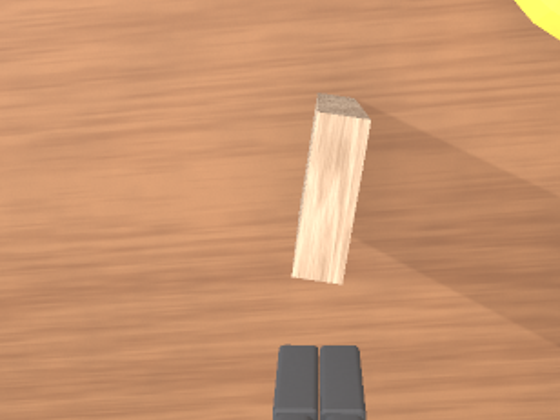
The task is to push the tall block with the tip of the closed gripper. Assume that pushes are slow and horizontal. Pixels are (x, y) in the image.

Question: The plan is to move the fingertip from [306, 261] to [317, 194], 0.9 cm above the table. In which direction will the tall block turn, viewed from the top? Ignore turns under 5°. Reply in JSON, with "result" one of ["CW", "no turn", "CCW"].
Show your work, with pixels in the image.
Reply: In the image, it goes mostly up.
The center of mass is at [328, 173]. Projected to the push's height, it's at [326, 157].
The push's line passes through the center of mass.
Pushing up, through the center of mass, slides it with almost no turn.
Answer: {"result": "no turn"}
